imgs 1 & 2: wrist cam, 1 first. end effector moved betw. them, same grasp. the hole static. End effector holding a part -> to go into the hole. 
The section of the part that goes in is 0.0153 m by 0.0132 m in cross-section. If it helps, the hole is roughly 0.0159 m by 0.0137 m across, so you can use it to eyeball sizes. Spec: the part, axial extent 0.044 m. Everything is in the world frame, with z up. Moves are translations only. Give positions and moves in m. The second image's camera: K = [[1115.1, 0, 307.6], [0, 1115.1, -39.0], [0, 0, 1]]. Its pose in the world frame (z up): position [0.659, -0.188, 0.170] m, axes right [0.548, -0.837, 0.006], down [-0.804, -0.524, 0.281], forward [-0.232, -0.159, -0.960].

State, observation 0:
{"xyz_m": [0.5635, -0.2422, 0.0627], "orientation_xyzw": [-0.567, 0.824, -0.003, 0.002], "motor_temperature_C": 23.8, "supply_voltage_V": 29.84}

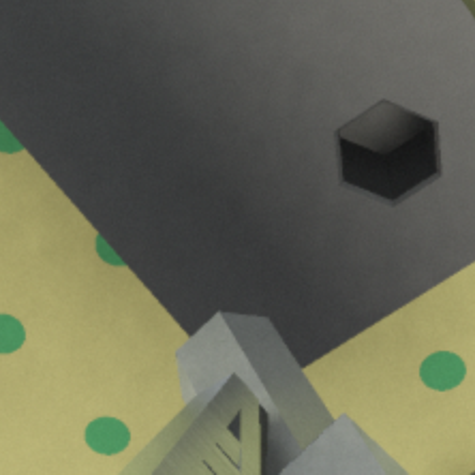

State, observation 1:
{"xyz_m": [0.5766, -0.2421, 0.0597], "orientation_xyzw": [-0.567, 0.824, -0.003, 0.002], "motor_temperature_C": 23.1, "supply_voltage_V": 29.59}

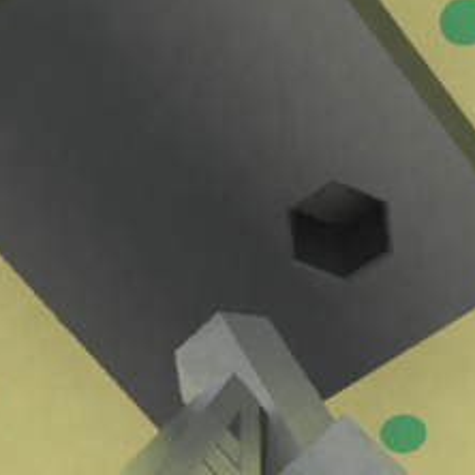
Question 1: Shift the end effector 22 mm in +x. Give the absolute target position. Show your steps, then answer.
Now at [0.5766, -0.2421, 0.0597]
Move by [0.0220, 0.0000, 0.0000]
x: 0.5766 + 0.0220 = 0.5986
y: -0.2421 + 0.0000 = -0.2421
z: 0.0597 + 0.0000 = 0.0597
So: [0.5986, -0.2421, 0.0597]
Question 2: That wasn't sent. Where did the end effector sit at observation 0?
[0.5635, -0.2422, 0.0627]
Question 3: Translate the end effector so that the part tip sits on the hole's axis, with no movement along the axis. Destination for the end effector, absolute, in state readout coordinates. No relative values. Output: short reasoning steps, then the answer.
Now at [0.5766, -0.2421, 0.0597]
Move by [0.0172, -0.0078, 0.0000]
x: 0.5766 + 0.0172 = 0.5938
y: -0.2421 - 0.0078 = -0.2499
z: 0.0597 + 0.0000 = 0.0597
So: [0.5938, -0.2499, 0.0597]
